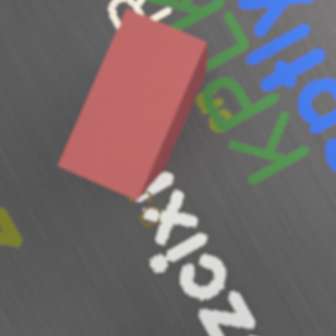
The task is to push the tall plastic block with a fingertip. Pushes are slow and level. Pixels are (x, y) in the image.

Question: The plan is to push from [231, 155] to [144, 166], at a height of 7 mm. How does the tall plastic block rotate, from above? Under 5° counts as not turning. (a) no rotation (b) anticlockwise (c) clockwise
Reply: c
